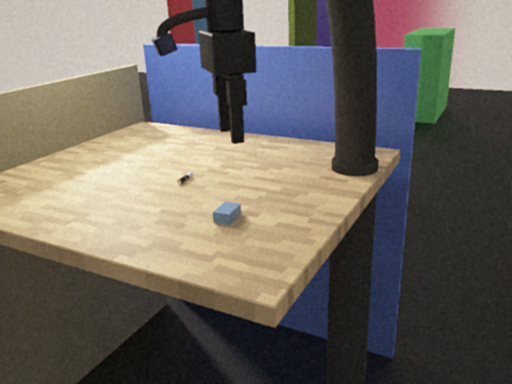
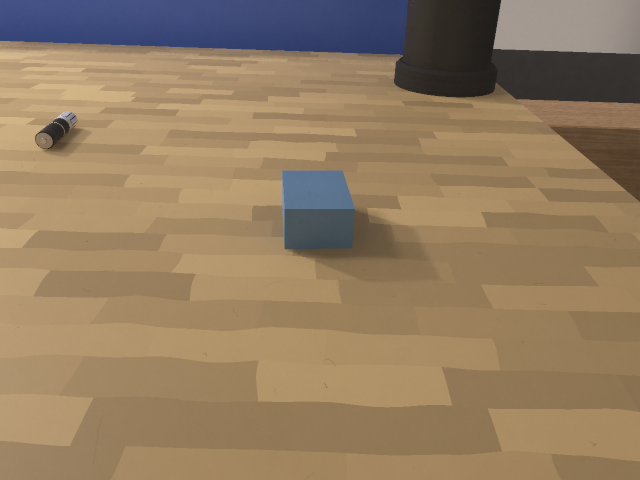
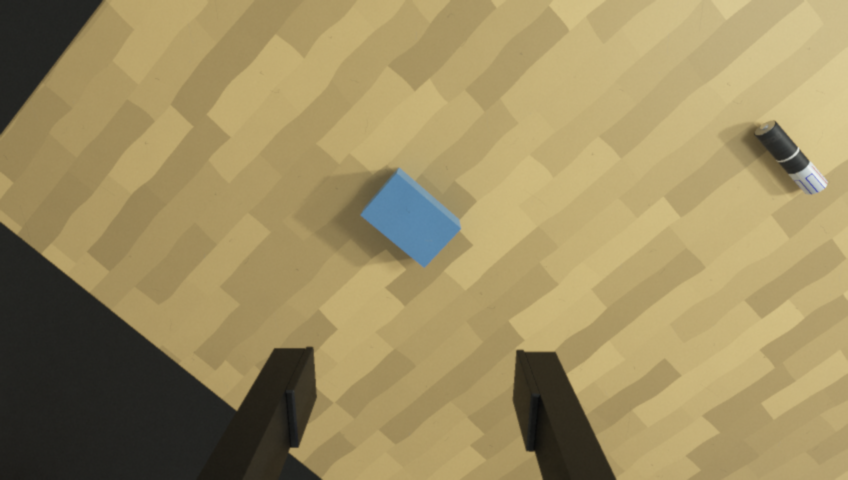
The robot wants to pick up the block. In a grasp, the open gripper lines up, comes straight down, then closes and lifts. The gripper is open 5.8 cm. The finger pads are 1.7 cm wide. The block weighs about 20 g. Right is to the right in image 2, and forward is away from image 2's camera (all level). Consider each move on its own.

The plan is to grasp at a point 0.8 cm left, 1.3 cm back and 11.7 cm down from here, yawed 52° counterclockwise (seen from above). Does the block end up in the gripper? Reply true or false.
true

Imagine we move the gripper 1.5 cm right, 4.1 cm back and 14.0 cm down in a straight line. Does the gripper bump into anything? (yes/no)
yes

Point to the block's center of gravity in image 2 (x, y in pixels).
(315, 207)
